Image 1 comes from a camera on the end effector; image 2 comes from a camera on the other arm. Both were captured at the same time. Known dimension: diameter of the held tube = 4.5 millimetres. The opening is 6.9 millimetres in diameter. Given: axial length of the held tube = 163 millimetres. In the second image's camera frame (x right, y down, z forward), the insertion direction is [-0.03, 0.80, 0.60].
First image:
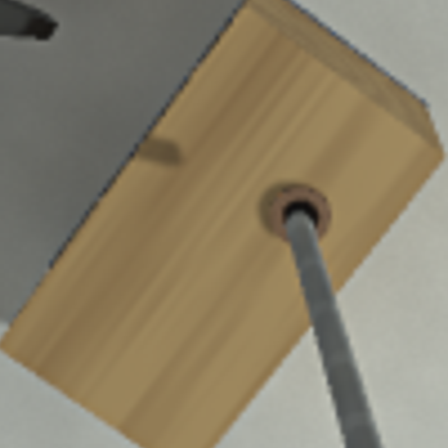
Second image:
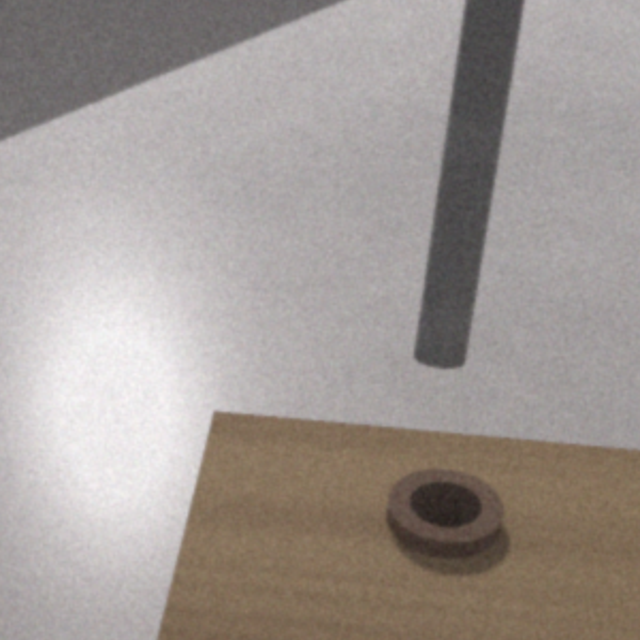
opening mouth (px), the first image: (300, 217)
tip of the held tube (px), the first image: (298, 225)
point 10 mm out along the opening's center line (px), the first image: (299, 231)
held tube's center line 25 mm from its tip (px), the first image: (317, 290)
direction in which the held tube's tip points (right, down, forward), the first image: [-0.11, -0.39, 0.92]
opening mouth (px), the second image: (445, 504)
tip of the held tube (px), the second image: (439, 358)
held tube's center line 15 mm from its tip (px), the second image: (465, 187)
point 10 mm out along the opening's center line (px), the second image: (458, 418)
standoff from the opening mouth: 17.3 mm
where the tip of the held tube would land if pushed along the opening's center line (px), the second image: (419, 513)
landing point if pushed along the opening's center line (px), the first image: (300, 200)
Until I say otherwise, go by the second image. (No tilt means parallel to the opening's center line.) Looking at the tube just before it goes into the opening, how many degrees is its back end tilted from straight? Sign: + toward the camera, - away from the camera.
-11°
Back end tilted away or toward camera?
away
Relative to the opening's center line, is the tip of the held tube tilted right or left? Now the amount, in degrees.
1° left
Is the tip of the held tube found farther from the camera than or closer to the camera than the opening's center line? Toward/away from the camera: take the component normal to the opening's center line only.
closer
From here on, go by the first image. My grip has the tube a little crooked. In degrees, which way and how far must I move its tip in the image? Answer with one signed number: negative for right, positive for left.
-8°
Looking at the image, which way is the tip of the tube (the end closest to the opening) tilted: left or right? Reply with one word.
left
